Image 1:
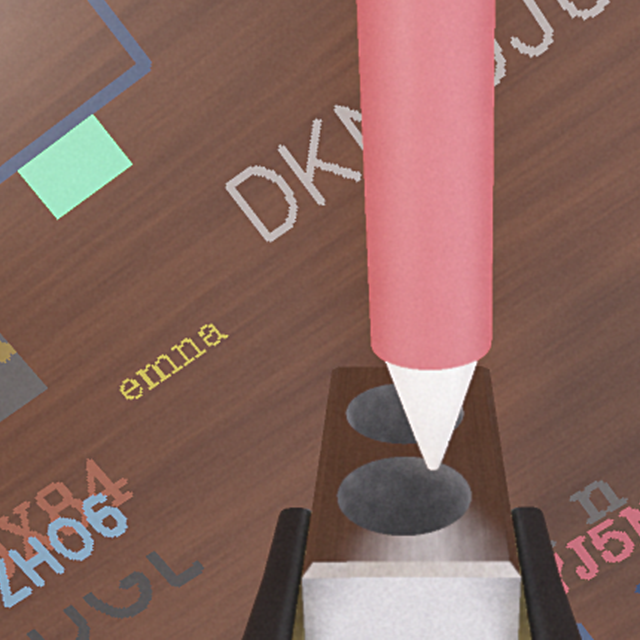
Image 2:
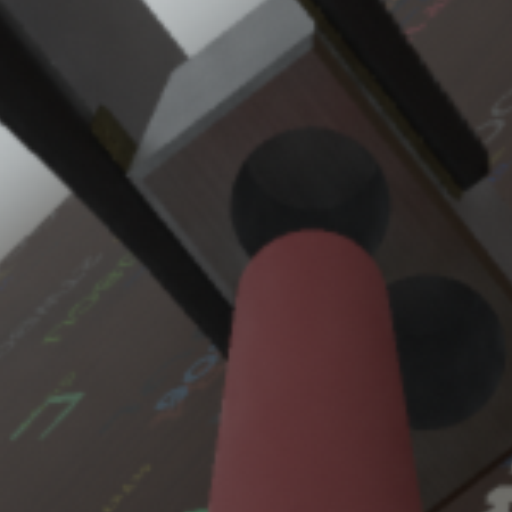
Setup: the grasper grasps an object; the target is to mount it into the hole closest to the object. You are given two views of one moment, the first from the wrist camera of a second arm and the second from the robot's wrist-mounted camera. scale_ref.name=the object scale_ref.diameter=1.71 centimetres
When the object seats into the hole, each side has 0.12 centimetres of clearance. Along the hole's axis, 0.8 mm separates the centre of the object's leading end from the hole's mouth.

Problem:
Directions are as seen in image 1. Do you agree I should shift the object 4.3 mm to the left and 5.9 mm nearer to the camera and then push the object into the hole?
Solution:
Yes. It's already straight, so go ahead.
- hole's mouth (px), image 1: (404,494)
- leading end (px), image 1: (433,466)
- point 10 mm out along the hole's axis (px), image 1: (403,435)
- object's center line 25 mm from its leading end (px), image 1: (430,317)
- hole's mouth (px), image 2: (310,206)
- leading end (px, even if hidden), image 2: (311,266)
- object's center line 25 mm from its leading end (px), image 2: (312,312)
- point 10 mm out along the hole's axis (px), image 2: (309,223)
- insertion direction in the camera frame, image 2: [-0.03, -0.10, 0.99]
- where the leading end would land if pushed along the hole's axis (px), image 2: (311,265)
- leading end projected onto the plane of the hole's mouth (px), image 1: (433,471)
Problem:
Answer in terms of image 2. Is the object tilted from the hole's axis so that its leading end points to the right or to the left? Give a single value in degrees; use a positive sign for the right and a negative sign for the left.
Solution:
0
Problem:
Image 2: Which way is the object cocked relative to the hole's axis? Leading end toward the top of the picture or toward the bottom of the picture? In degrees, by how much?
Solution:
1° down
